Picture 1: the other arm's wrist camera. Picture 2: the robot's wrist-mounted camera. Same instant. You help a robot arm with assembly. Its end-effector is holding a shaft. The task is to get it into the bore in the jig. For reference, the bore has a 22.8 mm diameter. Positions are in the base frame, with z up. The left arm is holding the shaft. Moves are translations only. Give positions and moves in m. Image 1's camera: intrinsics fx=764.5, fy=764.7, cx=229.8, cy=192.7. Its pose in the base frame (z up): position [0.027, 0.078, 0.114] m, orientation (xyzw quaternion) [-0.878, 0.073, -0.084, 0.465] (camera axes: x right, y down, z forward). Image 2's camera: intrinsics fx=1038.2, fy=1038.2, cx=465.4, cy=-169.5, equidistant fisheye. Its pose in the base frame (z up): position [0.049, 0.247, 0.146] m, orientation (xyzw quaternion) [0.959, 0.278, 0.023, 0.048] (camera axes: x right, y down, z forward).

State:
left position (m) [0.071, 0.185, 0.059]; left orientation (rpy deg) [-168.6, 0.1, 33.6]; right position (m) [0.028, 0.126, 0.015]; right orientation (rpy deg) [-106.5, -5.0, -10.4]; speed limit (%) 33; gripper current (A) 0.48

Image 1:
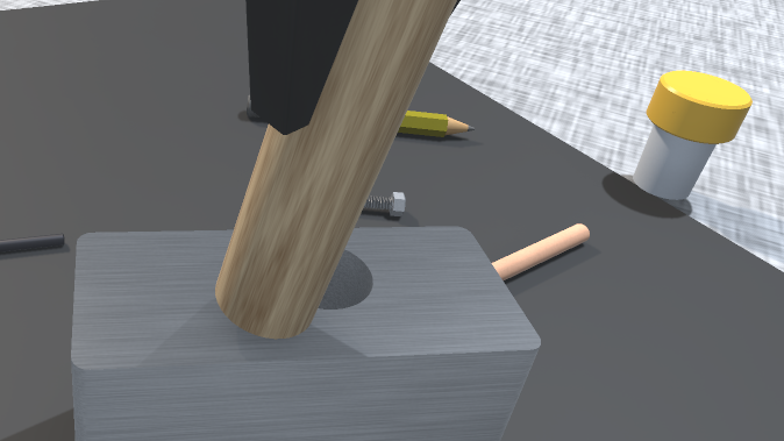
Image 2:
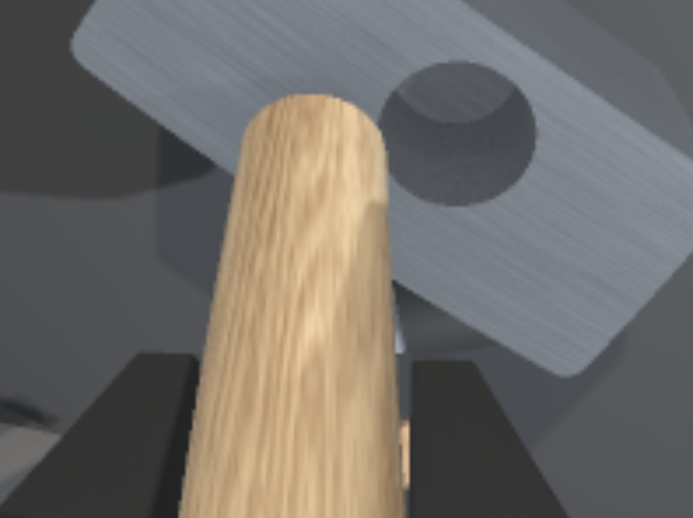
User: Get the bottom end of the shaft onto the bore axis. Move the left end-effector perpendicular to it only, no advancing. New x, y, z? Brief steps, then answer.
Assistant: Now at [0.071, 0.185, 0.059]
Move by [0.016, 0.012, 0.000]
x: 0.071 + 0.016 = 0.087
y: 0.185 + 0.012 = 0.197
z: 0.059 + 0.000 = 0.059
So: [0.087, 0.197, 0.059]

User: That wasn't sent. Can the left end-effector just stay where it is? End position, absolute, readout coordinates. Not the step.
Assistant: [0.071, 0.185, 0.059]
